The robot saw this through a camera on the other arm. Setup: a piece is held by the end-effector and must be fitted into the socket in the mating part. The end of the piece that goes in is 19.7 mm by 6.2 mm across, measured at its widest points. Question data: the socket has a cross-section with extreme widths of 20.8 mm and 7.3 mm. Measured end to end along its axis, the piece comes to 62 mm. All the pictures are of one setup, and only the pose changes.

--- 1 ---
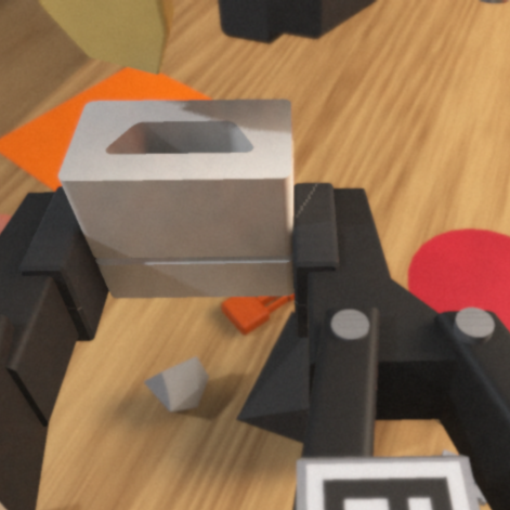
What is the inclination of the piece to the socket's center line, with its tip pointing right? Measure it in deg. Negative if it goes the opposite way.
1

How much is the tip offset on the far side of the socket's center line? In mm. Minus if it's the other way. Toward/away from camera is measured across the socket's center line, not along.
5.2

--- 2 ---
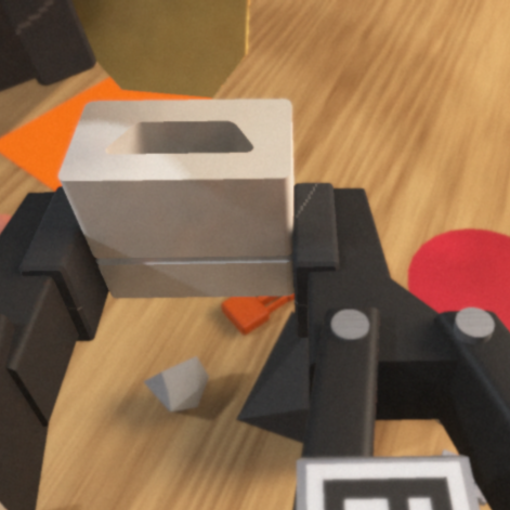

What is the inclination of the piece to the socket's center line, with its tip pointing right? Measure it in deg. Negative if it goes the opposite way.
-7

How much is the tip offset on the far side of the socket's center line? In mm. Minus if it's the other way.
-1.9

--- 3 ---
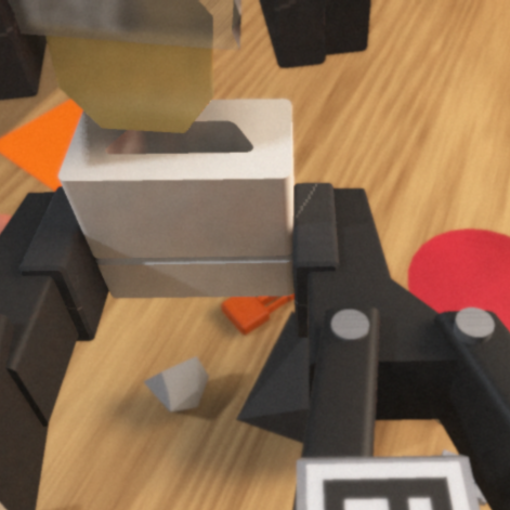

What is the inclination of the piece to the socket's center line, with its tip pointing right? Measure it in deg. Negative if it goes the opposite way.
-6

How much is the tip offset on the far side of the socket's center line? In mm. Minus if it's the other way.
2.7

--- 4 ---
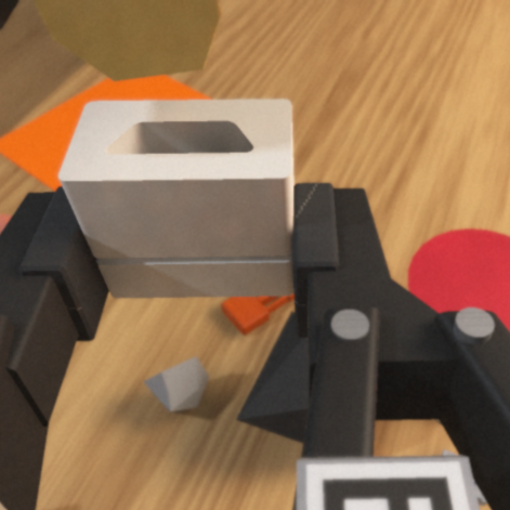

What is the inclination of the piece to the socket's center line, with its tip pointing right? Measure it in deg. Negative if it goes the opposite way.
7

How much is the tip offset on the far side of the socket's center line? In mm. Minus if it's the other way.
-1.9

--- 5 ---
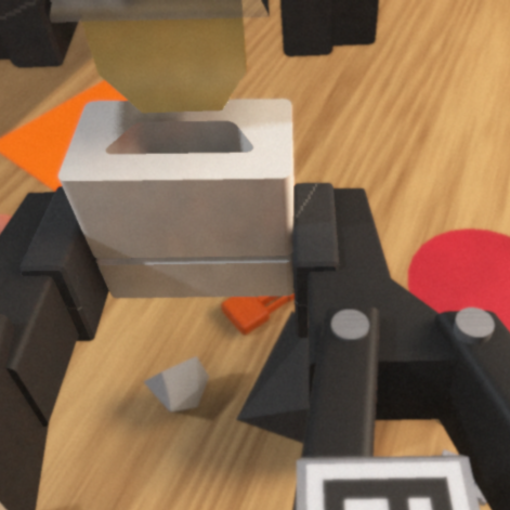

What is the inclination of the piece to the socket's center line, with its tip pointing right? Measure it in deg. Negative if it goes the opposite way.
-1

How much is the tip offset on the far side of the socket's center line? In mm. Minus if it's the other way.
4.2

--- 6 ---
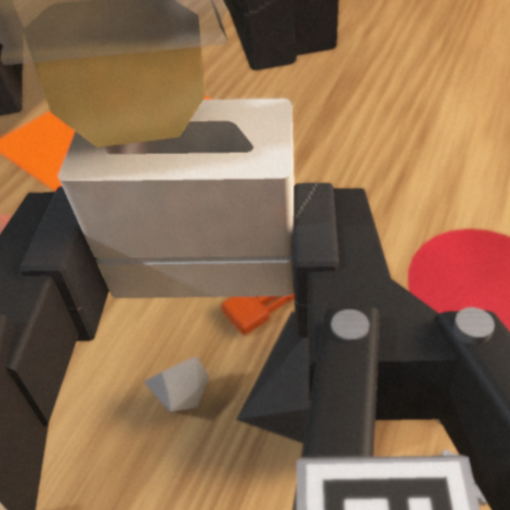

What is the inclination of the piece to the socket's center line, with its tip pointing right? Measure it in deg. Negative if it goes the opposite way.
-3

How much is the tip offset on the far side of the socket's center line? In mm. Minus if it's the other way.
2.0
